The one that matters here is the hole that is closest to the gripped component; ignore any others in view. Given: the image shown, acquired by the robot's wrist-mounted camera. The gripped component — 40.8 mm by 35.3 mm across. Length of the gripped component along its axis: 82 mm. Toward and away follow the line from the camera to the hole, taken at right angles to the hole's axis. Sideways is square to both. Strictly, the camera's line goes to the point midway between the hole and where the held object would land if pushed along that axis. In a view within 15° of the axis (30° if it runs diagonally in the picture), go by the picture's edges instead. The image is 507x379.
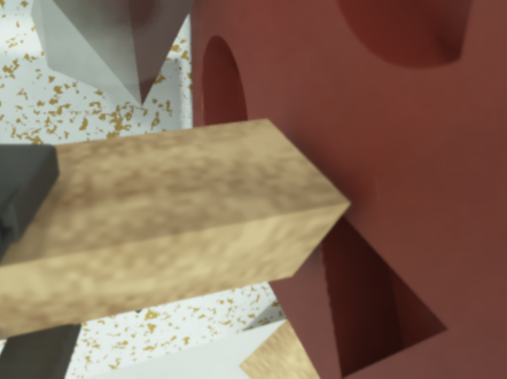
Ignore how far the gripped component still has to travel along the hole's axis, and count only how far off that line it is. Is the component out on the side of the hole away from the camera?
Yes
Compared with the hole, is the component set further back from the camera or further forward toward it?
Further back
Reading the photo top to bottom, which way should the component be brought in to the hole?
Toward the bottom
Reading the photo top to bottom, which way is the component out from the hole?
Toward the top
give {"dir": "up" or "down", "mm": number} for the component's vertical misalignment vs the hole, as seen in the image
{"dir": "up", "mm": 21}
